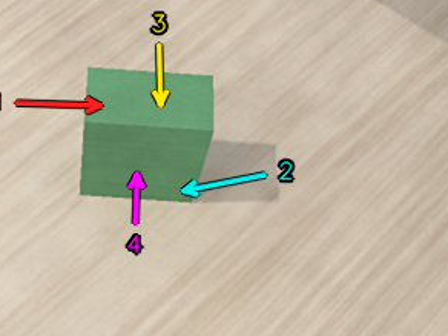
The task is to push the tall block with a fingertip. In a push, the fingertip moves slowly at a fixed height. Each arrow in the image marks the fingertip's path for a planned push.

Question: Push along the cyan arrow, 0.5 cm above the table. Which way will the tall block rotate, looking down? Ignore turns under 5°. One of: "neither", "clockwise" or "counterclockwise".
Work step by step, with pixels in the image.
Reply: The push goes from (264, 174) to (183, 190).
In the image, it goes mostly left.
The center of mass is at (142, 138). Projected to the push's height, it's at (137, 168).
The push's line passes below the center of mass.
Pushing left, below the center of mass, turns it clockwise.
Answer: clockwise
